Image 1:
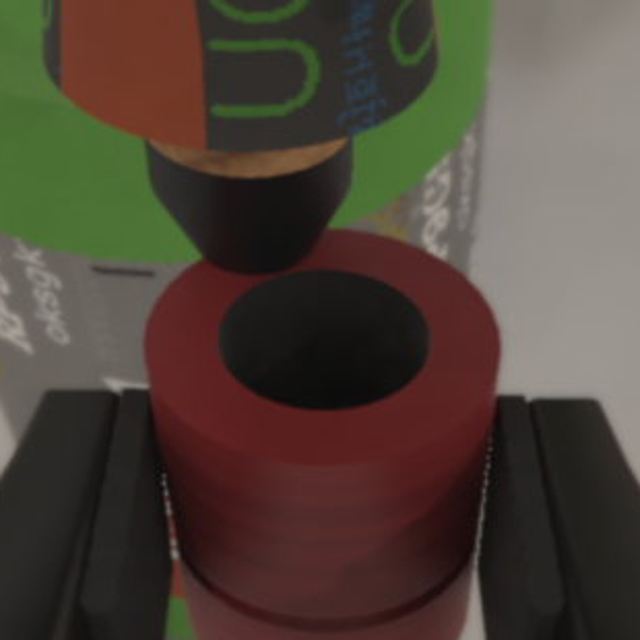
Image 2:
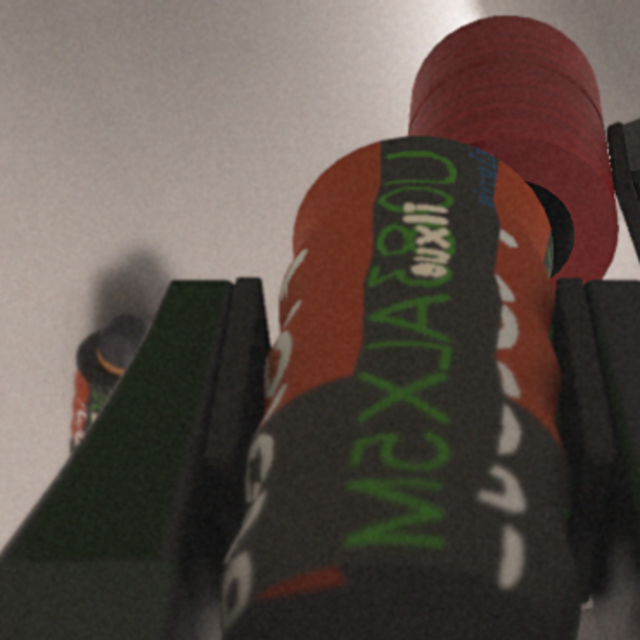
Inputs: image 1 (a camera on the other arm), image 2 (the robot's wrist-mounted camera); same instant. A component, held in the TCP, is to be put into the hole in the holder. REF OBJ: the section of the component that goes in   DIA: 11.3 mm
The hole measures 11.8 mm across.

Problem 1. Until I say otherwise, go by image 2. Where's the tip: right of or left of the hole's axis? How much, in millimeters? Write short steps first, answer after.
Tip at (428, 176), hole at (509, 238)
Gap along the axis ≈ 0.2 mm
Pushed straight in, it lands at (428, 175)
Its miss has a component of 81.2 px left
Scale that way ≈ 11.45 px/mm
Offset = 81.2 / 11.45 = 7.1 mm
Answer: left, 7.1 mm
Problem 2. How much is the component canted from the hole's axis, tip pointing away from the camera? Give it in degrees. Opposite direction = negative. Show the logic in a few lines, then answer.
If it were straight, the component would be seen about 31° from end-on
It's seen about 30° from end-on
Its tail end leans 31 - 30 = 1° toward the camera, so its tip points away from the camera
Answer: 1
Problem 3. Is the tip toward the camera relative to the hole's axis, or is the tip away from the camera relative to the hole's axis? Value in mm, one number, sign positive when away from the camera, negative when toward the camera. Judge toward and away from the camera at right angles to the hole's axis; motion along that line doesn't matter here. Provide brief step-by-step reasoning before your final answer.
Image 2: tip at (428, 176), hole at (509, 238)
Image 1: tip at (255, 237), hole at (324, 336)
Let g be the gap along the axis, d the offset away from image 2's camera, and s the offset to the right in image 2
s ≈ -7.1 mm
In image 2 it looks -5.3 mm out along the axis: 0.56 g + 0.82 d + 0.05 s = -5.3
In image 1 it looks 5.7 mm out along the axis: 0.76 g - 0.59 d - 0.27 s = 5.7
Solving: g = 0.2 mm, d = -6.2 mm
Answer: -6.2
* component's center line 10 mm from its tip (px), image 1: (245, 75)
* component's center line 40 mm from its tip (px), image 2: (406, 532)
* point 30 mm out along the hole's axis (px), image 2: (516, 485)
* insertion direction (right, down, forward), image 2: [0.00, -0.76, 0.65]
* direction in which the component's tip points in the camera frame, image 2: [0.00, -0.75, 0.66]
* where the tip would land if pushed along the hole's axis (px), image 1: (255, 240)
